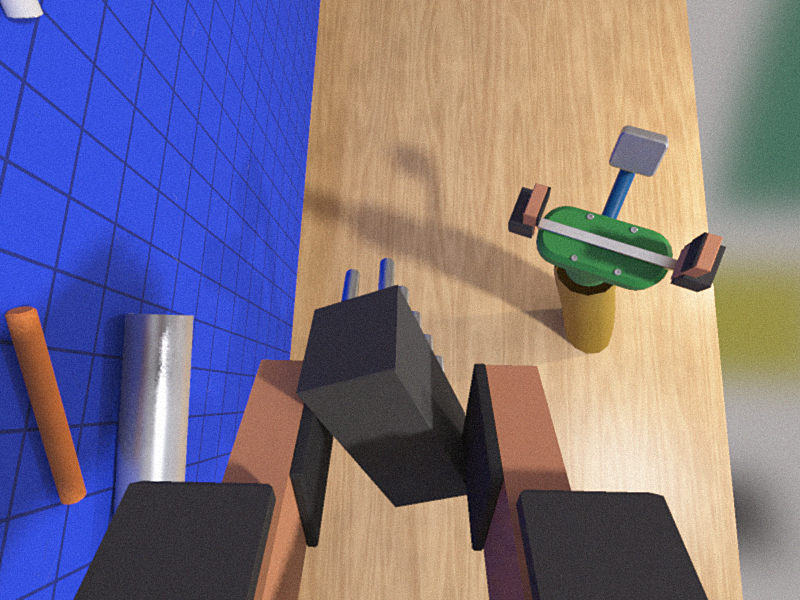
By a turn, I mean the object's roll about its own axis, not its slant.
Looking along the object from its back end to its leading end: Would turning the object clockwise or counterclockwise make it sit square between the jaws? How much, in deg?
clockwise, 23°
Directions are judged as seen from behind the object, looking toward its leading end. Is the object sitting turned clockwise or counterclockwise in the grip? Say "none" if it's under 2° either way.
counterclockwise
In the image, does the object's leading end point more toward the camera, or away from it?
away
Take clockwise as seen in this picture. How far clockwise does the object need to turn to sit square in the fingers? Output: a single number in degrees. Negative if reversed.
+23
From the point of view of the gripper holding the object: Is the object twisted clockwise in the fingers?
no
